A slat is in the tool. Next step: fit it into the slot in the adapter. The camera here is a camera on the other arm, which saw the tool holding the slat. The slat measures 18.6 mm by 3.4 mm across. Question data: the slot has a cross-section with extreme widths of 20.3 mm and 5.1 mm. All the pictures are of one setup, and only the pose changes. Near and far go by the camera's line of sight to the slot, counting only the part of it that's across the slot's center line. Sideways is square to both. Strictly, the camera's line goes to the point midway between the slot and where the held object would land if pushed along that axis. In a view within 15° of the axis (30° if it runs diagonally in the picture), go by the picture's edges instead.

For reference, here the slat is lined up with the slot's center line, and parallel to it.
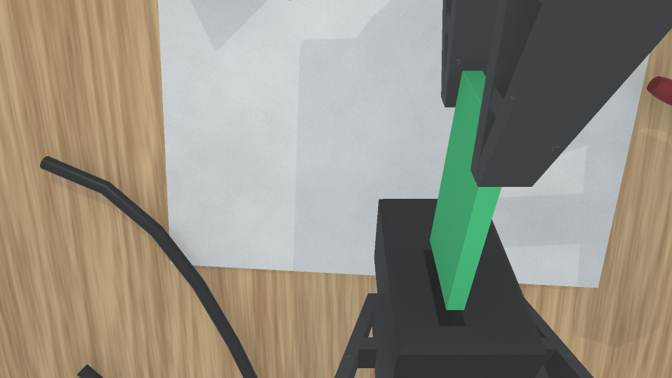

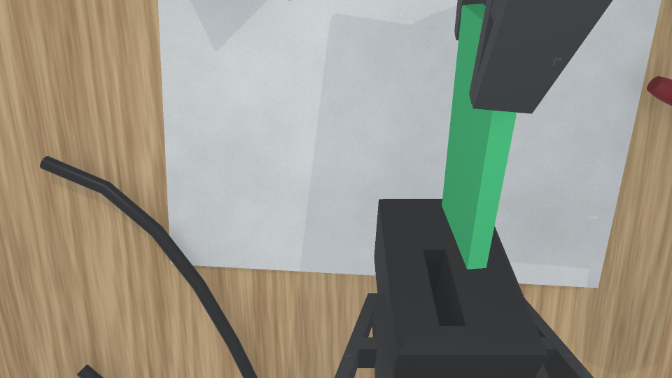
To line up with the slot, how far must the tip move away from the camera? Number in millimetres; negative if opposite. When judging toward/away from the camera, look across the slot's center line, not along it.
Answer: -1
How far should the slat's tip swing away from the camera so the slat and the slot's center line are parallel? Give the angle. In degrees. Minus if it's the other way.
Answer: 2.0
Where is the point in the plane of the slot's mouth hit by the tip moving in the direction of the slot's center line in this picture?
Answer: x=450, y=281
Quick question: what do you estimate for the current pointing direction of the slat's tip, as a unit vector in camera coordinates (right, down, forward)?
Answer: [0.06, 0.82, 0.58]
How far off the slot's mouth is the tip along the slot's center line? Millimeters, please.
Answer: 14 mm

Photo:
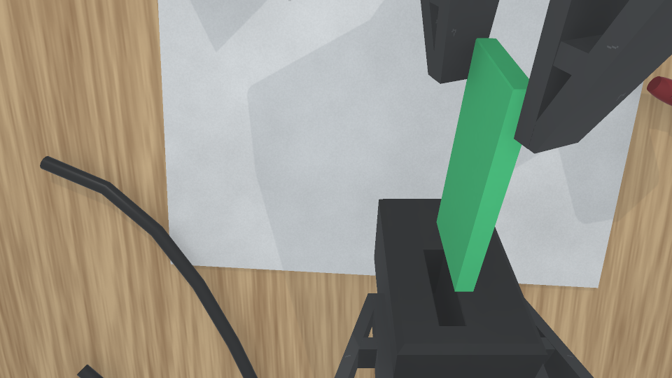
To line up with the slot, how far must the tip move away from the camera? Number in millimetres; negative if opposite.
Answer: 0
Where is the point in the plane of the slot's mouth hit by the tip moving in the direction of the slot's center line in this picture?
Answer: x=446, y=283
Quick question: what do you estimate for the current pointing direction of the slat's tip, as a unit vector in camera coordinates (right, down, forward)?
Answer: [-0.01, 0.78, 0.63]
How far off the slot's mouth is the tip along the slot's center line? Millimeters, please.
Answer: 9 mm

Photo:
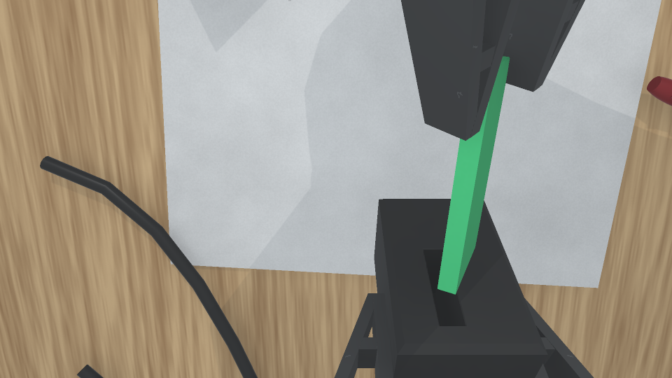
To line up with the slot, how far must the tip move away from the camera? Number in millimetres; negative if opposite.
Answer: 0
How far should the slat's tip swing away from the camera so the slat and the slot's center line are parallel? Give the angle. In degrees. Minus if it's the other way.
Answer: 14.1
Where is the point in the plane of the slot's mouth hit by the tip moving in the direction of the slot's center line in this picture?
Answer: x=452, y=287
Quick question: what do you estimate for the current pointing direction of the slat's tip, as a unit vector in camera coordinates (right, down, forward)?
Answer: [-0.03, 0.91, 0.41]
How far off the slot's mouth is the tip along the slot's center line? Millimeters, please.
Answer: 6 mm

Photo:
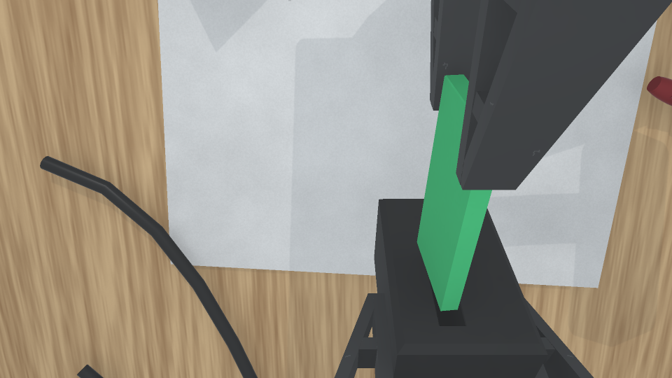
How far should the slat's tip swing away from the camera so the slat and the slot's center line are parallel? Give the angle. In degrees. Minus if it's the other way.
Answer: 0.0
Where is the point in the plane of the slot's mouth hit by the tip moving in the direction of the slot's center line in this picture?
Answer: x=433, y=281
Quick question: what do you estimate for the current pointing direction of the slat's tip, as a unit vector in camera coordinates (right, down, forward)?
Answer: [0.00, 0.78, 0.63]
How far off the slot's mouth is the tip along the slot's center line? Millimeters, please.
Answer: 3 mm

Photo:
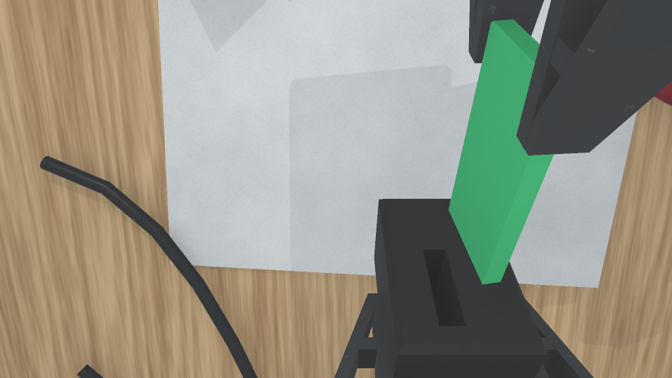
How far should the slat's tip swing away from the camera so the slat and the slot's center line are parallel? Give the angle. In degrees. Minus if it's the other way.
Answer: -5.3
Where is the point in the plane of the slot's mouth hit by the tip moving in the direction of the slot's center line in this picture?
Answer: x=460, y=284
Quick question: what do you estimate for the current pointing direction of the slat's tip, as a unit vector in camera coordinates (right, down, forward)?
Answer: [0.02, 0.72, 0.69]
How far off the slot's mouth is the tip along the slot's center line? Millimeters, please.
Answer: 12 mm
